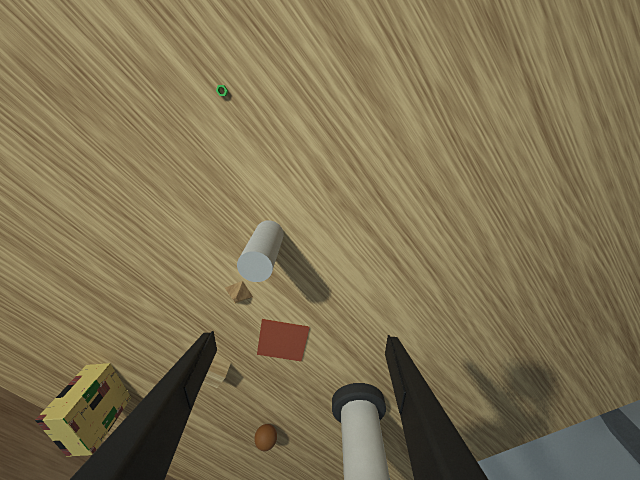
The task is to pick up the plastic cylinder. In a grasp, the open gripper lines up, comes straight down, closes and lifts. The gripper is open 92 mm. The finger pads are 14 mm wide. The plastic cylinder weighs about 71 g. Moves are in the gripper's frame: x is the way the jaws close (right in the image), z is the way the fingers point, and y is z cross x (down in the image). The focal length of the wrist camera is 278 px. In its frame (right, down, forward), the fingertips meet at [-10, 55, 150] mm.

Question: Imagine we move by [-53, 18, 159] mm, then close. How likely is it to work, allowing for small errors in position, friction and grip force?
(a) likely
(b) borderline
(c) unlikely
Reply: a

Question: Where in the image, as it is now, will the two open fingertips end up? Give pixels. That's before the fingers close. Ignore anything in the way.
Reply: [221, 242] and [305, 243]
